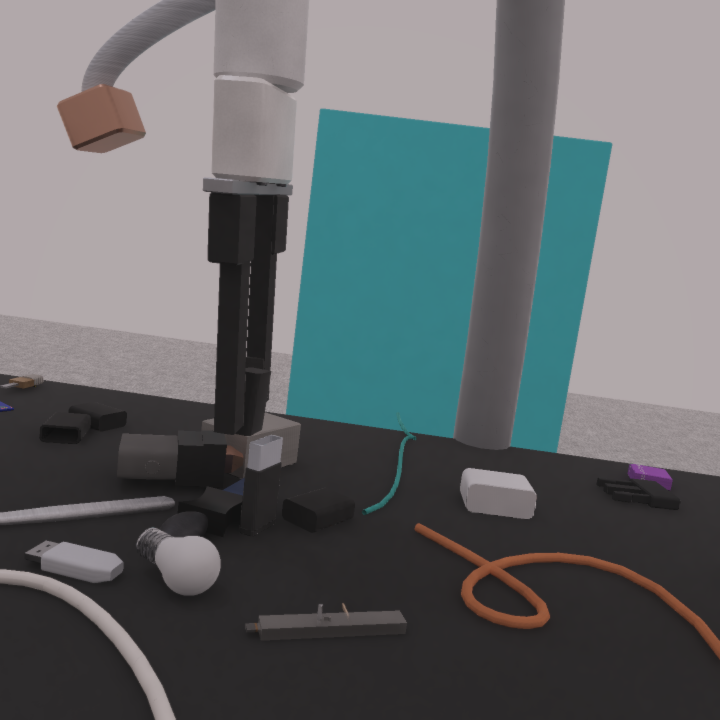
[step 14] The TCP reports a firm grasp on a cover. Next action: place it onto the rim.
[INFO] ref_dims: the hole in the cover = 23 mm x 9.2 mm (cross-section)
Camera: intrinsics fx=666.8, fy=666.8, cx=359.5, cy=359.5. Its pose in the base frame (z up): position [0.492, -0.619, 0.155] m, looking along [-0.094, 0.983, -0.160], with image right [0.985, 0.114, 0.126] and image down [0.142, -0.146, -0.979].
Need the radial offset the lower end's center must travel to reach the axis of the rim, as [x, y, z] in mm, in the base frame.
[13.0, -4.1, 0.0]

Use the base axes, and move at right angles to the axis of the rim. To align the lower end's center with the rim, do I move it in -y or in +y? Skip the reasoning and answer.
-y

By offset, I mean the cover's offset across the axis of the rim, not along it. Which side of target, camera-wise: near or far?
Far.

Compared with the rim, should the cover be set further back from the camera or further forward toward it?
Further forward

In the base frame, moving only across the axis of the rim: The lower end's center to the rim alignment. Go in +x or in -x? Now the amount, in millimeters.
+x, 13 mm

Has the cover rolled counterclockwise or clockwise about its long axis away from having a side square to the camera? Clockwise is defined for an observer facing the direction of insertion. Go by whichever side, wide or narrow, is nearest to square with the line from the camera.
clockwise

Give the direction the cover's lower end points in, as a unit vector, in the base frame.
[-0.03, -0.10, -0.99]

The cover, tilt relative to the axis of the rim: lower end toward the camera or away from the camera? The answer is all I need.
toward

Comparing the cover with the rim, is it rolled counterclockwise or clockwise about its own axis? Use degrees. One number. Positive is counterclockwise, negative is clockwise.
16.8

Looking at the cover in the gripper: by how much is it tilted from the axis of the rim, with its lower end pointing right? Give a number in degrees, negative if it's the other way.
-3.0

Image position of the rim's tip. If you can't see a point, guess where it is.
(266, 440)

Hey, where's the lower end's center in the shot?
(245, 430)

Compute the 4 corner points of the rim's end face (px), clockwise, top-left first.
(249, 442), (271, 434), (283, 437), (261, 446)

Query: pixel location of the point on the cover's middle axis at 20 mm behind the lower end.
(251, 394)

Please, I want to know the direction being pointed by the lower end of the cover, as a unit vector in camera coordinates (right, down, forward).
[-0.17, 0.98, 0.06]

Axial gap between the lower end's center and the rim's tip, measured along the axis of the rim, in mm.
2 mm

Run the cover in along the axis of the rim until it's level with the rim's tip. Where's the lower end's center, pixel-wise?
(245, 434)

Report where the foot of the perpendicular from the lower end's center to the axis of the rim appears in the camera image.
(267, 436)
